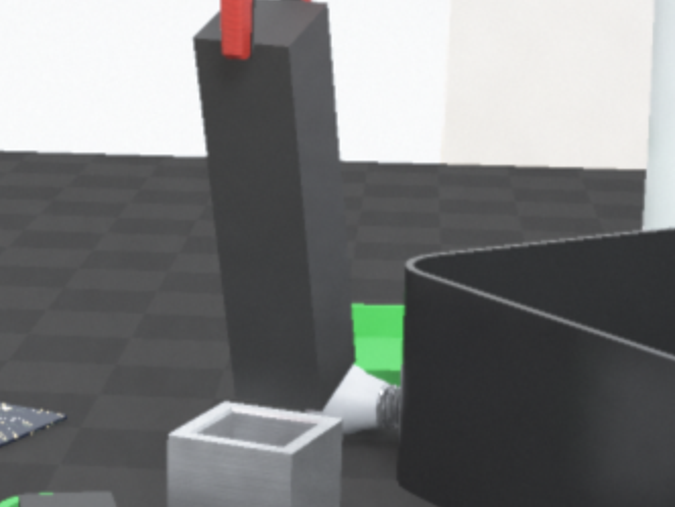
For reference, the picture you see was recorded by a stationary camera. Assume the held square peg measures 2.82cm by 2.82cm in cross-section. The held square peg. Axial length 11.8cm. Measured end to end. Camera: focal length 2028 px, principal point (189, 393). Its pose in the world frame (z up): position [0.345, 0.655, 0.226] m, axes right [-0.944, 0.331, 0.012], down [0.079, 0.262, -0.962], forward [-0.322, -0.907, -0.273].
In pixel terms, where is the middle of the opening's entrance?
(256, 426)
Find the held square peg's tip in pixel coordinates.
(296, 378)
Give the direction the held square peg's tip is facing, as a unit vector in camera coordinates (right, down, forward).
[0.11, 0.82, 0.56]
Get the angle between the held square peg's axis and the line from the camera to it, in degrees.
56
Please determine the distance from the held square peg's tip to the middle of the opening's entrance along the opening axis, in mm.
17
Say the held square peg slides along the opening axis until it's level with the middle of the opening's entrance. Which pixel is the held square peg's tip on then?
(294, 431)
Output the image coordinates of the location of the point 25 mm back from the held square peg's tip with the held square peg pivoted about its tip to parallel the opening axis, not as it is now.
(298, 298)
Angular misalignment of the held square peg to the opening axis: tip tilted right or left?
right
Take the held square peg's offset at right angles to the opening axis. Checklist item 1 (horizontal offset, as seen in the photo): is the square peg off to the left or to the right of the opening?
Right
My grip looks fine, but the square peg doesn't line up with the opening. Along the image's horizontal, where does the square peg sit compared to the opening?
To the right of it.
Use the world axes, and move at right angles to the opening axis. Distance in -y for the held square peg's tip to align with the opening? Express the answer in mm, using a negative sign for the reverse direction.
8
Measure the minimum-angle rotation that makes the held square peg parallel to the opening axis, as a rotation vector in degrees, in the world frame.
[15, -13, 0]
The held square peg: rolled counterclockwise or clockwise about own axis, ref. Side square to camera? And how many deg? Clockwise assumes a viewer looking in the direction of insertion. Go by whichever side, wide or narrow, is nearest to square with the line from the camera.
26° clockwise
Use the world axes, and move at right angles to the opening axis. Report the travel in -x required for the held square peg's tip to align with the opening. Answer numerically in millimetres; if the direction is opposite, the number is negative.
-10
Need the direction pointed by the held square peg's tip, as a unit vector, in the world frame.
[-0.22, -0.26, -0.94]
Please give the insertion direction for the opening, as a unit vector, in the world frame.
[0.00, 0.00, -1.00]
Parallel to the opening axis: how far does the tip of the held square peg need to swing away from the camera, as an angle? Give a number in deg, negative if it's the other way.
-19
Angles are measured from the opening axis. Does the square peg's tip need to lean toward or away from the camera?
It needs to lean toward the camera.
